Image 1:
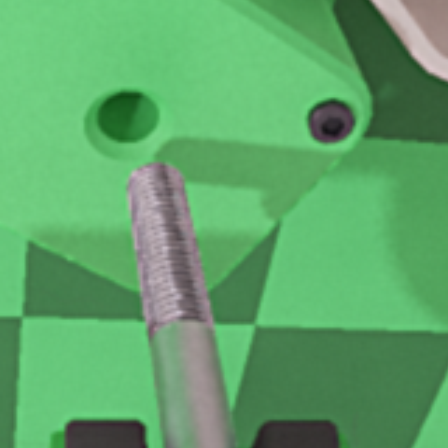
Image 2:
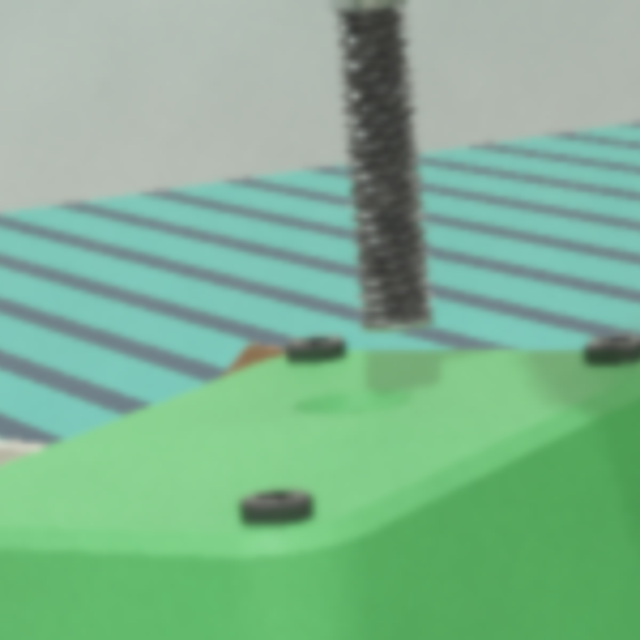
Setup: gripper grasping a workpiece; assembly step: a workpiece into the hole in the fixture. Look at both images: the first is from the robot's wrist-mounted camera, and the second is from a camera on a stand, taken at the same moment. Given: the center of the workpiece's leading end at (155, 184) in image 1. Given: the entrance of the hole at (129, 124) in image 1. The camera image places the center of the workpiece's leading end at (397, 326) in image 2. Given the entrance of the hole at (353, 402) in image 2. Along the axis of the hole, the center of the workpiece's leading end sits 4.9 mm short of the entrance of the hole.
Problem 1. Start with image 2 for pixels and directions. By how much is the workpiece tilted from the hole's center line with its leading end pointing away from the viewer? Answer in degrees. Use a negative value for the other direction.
-1
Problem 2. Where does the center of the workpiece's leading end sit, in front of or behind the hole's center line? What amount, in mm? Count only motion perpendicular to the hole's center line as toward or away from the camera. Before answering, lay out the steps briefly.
Image 2: leading end at (397, 326), hole at (353, 402)
Image 1: leading end at (155, 184), hole at (129, 124)
Let g be the gap along the axis, d the offset away from image 2's camera, and s the offset to the right in image 2
s ≈ 3.7 mm
In image 2 it looks 5.3 mm out along the axis: 0.98 g + 0.18 d = 5.3
In image 1 it looks 1.9 mm across the axis (right is positive): 0.98 d - 0.22 s = 1.9
Solving: g = 4.9 mm, d = 2.8 mm
Answer: 2.8 mm behind
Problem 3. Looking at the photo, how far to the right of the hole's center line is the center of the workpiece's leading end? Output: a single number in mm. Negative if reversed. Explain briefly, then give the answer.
Leading end at (397, 326), hole at (353, 402)
Gap along the axis ≈ 4.9 mm
Pushed straight in, it lands at (402, 391)
Its miss has a component of 49.0 px to the right
Scale that way ≈ 13.13 px/mm
Offset = 49.0 / 13.13 = 3.7 mm
Answer: 3.7
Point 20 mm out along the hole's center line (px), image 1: (143, 251)
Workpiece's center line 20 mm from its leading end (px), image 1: (179, 319)
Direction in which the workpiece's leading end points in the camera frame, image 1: [-0.03, -0.67, 0.74]
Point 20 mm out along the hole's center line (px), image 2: (333, 127)
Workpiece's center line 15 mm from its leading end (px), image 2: (379, 119)
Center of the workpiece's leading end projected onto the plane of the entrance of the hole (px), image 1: (151, 155)
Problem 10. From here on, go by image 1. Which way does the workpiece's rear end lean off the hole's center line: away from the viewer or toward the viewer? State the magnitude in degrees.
1° toward
